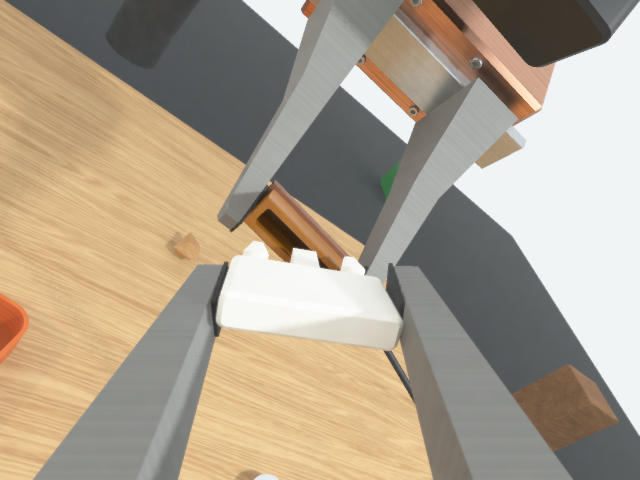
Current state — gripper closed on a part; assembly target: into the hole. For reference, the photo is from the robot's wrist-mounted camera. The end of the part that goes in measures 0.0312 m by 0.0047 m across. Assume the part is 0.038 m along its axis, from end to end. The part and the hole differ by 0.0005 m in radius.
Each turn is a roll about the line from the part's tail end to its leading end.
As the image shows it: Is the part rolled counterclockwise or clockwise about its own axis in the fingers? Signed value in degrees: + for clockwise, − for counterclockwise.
10
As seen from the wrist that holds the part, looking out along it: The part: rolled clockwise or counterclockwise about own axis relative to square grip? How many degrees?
Clockwise, 10°
